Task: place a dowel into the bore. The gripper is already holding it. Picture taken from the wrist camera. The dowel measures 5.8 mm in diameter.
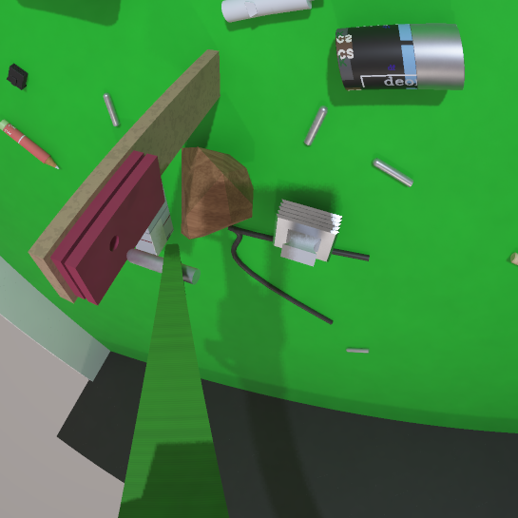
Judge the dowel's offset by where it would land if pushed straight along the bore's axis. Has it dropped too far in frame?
Yes

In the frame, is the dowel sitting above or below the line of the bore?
Below

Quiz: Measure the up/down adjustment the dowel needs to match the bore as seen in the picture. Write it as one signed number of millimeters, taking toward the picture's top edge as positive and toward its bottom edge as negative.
+1.9 mm

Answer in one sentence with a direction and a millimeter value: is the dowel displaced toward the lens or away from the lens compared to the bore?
It is displaced 4.1 mm away from the lens.

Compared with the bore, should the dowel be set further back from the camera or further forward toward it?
Further forward

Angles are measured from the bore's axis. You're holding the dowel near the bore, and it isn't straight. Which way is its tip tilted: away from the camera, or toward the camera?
away

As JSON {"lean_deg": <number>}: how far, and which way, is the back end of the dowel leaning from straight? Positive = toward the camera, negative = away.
{"lean_deg": 9.9}
